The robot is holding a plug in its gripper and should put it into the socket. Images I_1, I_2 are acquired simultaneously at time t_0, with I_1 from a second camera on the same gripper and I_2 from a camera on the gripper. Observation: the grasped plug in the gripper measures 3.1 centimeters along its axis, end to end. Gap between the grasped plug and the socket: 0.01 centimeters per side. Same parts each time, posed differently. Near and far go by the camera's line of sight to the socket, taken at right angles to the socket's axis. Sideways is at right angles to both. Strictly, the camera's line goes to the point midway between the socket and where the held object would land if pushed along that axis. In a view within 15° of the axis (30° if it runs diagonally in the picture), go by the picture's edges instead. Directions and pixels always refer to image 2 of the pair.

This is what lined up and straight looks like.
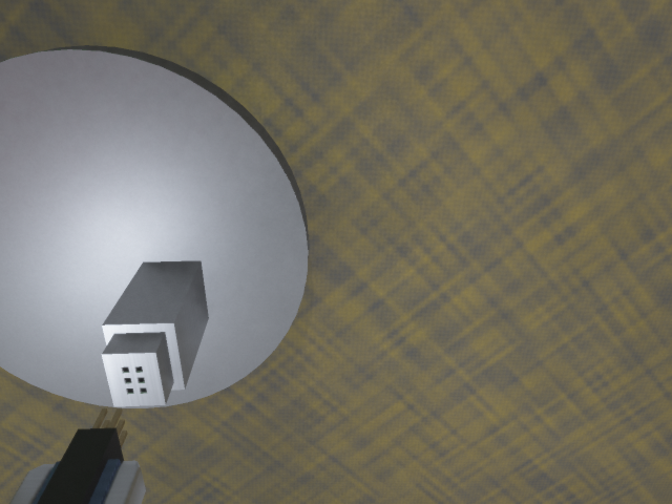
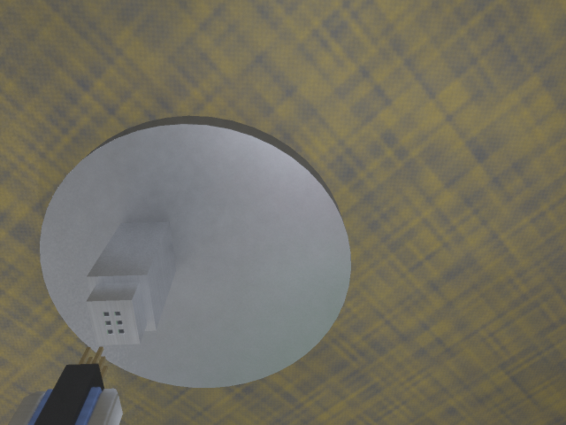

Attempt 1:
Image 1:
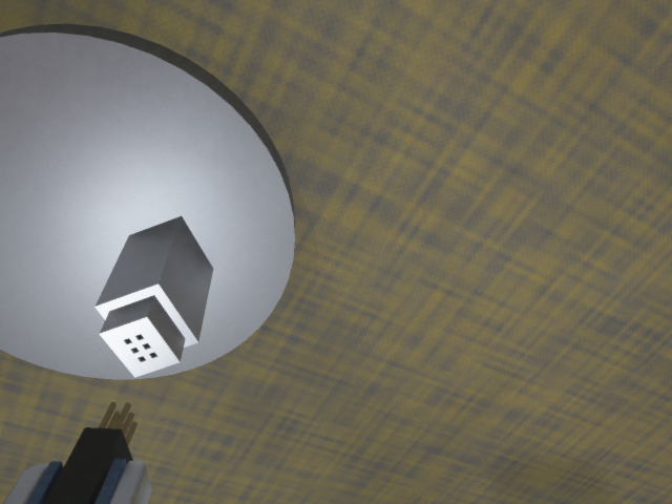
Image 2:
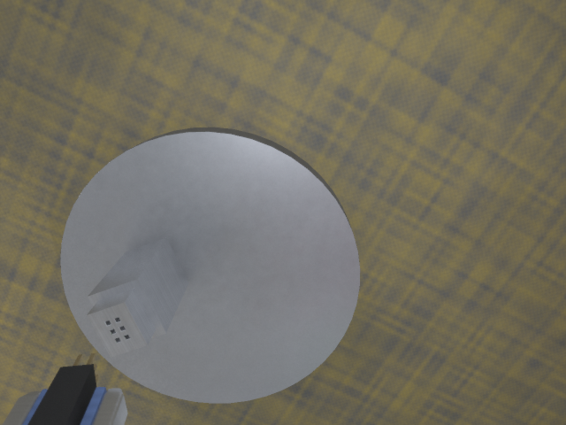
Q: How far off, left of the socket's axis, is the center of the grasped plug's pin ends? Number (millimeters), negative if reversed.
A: 1.0

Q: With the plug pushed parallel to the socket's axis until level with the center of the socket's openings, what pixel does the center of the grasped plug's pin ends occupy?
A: [115, 326]

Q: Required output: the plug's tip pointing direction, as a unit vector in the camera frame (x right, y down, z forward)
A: [-0.15, -0.26, 0.95]

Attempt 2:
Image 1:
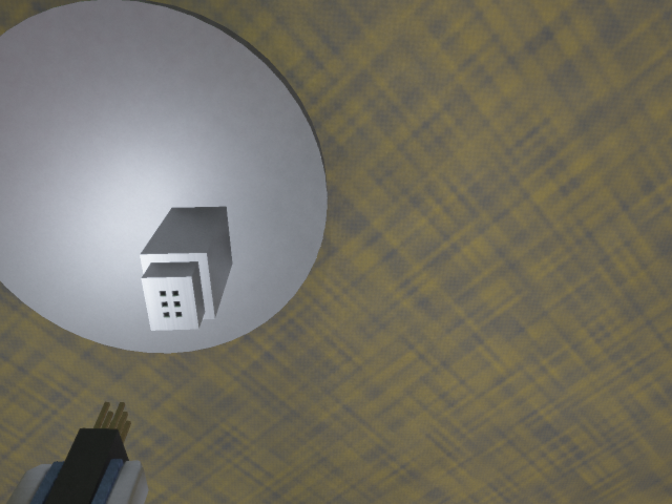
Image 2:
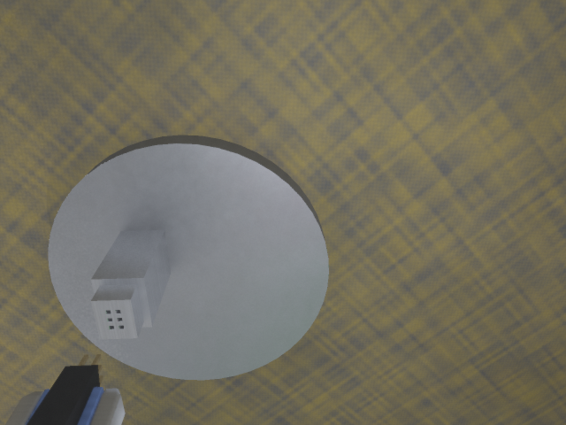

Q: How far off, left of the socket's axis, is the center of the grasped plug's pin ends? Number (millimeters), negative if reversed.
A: -0.2

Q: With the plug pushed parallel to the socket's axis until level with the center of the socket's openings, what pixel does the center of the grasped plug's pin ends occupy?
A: [126, 297]

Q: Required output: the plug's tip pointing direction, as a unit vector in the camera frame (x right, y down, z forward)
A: [-0.10, -0.24, 0.97]

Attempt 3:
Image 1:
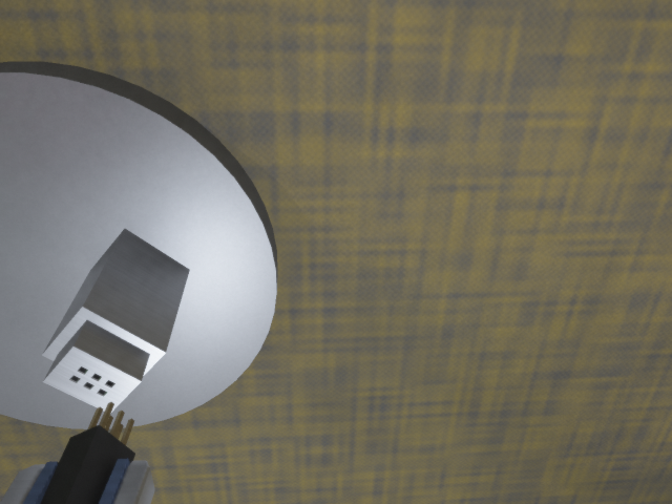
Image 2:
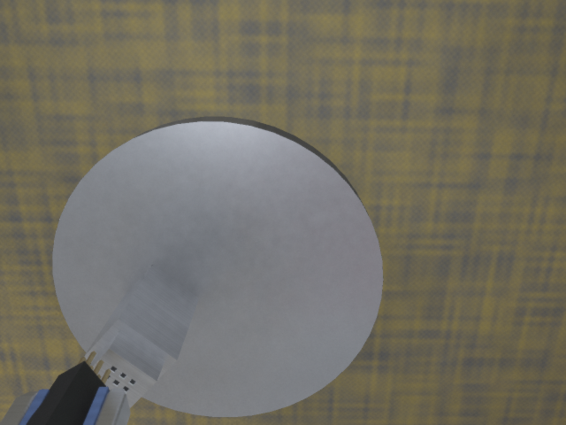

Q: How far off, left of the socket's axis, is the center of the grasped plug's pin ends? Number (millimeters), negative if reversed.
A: 5.8

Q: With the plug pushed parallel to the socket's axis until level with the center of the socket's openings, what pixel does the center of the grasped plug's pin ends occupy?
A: [100, 357]

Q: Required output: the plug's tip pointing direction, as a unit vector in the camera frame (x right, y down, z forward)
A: [-0.07, -0.28, 0.96]

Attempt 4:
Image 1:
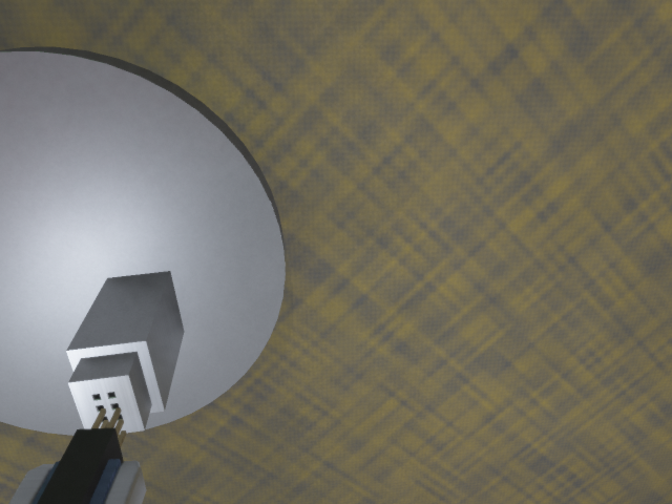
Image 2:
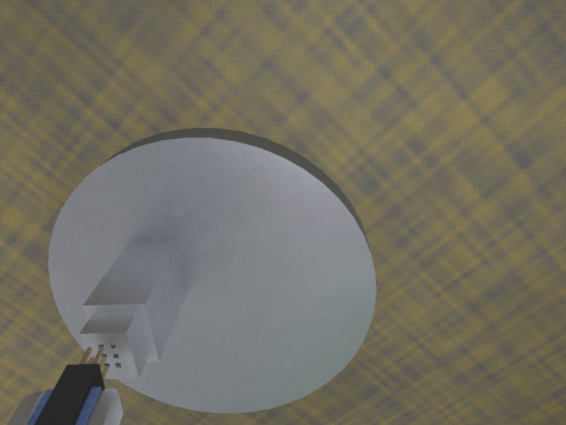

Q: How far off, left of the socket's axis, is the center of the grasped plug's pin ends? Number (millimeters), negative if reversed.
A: 1.9

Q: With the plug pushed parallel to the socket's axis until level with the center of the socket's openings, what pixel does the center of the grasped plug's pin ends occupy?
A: [102, 351]

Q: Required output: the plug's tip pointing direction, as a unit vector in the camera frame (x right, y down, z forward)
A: [-0.04, -0.43, 0.90]
